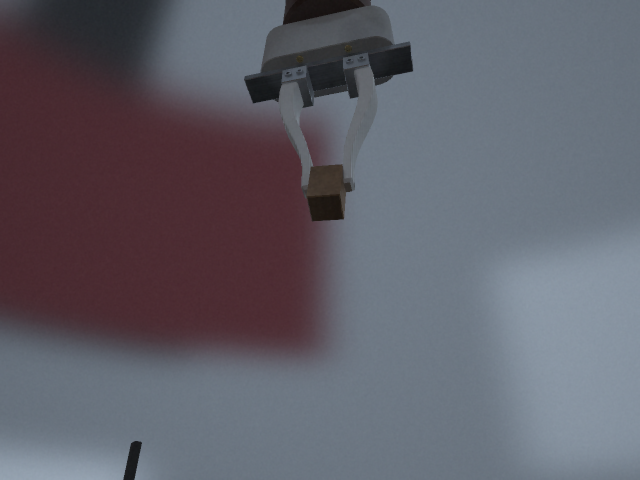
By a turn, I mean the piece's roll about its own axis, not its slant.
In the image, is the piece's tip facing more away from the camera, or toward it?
toward
